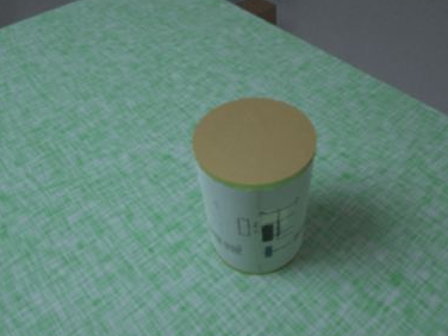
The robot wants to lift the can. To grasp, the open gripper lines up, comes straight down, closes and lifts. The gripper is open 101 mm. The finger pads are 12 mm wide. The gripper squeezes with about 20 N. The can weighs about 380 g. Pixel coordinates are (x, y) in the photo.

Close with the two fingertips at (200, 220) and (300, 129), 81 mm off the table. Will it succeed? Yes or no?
Yes
